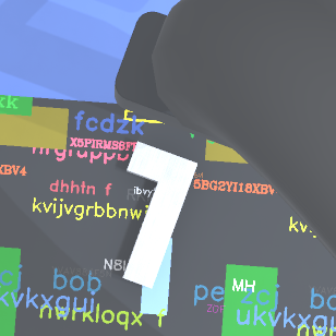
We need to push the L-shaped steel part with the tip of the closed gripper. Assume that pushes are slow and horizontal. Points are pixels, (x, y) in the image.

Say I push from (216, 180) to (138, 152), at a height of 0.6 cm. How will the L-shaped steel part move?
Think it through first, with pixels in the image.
In the image, it goes mostly left.
The center of mass is at (157, 208).
The push's line passes above the center of mass.
Pushing left, above the center of mass, turns it counterclockwise.
Answer: It slides, and turns counterclockwise by about 45° (seen from above).
